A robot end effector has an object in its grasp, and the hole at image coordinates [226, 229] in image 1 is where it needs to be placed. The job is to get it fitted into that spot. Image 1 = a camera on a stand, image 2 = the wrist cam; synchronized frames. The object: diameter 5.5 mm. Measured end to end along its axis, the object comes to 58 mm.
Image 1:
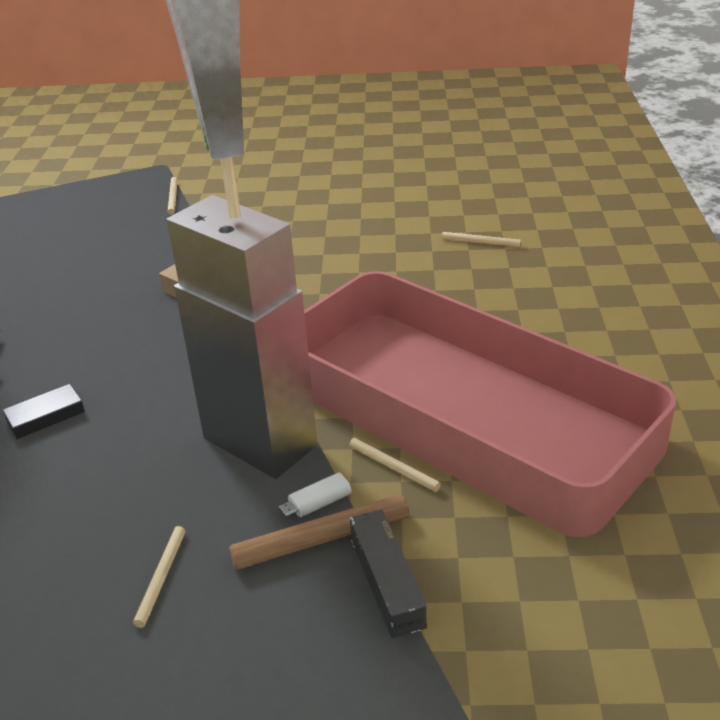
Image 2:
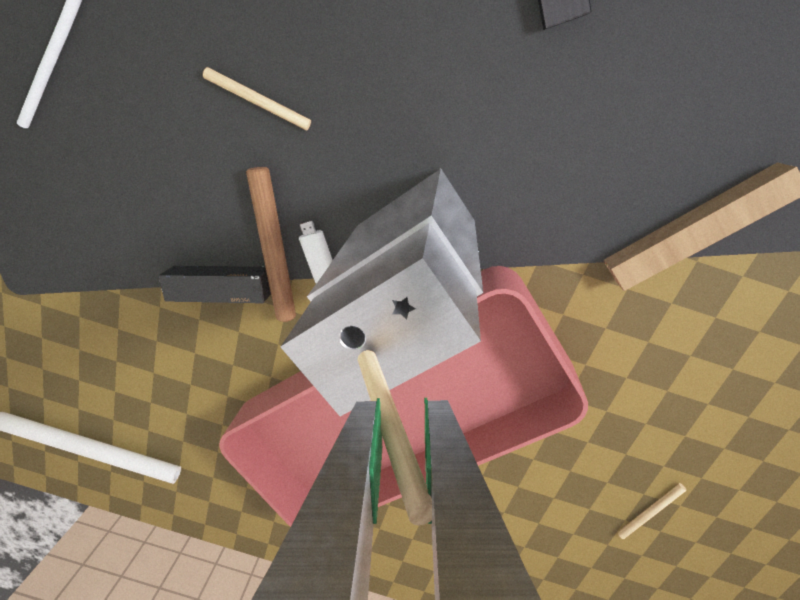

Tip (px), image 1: (235, 217)
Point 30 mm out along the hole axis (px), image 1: (217, 169)
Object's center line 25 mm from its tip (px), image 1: (227, 163)
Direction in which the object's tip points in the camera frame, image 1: [0.11, 0.95, 0.28]
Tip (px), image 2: (366, 358)
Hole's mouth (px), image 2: (352, 337)
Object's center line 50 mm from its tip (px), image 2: (412, 485)
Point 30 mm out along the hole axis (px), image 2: (328, 396)
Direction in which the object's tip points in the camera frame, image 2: [-0.25, -0.42, 0.87]
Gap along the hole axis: 2.8 mm
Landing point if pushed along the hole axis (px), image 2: (368, 353)
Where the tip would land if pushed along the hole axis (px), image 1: (235, 222)
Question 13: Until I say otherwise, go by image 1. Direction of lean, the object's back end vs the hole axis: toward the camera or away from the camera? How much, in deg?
Away, 21 deg
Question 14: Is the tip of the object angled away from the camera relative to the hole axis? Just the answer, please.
No
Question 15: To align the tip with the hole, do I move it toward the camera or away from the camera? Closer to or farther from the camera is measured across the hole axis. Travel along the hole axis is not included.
Toward
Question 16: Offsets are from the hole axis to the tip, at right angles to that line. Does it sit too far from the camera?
Yes.
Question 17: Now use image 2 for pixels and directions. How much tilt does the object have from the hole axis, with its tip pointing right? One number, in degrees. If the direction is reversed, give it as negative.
-20
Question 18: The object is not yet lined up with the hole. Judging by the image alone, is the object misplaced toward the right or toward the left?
Toward the right
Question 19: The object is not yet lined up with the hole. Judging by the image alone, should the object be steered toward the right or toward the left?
Toward the left
